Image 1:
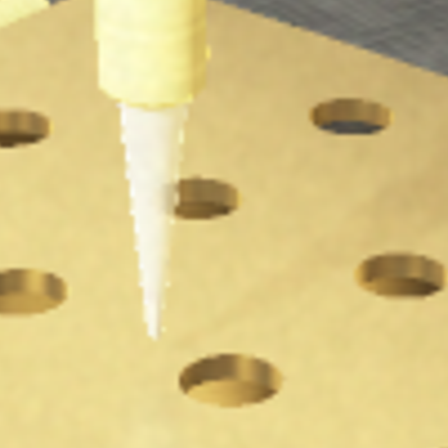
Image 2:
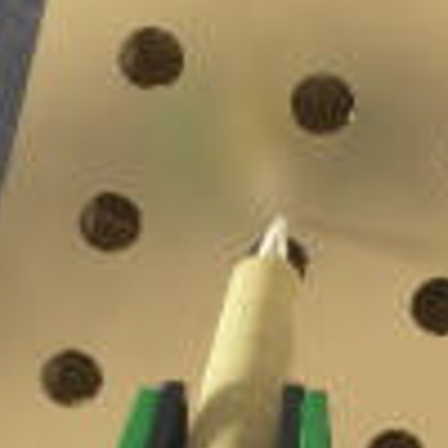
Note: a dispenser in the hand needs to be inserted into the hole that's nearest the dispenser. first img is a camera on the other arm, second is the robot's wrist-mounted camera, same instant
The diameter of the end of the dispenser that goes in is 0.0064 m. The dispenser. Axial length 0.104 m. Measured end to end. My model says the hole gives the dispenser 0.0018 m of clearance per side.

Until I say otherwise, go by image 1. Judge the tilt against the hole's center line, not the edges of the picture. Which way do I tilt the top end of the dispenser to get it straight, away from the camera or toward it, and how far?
Away from the camera, 2 degrees
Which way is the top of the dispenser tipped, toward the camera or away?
toward
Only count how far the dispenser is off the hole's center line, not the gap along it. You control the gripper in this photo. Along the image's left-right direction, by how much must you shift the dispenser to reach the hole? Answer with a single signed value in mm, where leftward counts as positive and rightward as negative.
-7.2 mm
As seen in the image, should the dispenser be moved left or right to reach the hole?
Right
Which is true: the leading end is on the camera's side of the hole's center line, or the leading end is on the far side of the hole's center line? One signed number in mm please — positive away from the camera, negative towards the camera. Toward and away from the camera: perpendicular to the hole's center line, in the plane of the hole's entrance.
3.9
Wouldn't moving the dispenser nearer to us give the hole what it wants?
Yes
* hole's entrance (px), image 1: x=230, y=380
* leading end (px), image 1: x=155, y=335
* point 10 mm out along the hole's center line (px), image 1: x=230, y=288
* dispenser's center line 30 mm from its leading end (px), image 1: x=152, y=55
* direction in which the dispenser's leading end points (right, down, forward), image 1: [-0.06, 0.84, 0.53]
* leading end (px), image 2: x=279, y=221
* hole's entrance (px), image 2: x=277, y=265
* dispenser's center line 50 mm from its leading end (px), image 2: x=252, y=357
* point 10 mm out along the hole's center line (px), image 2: x=275, y=287
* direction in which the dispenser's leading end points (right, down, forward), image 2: [0.00, -0.23, 0.97]
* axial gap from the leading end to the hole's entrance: 2.8 mm
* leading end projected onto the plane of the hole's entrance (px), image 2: x=280, y=216
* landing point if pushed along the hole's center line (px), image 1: x=155, y=360
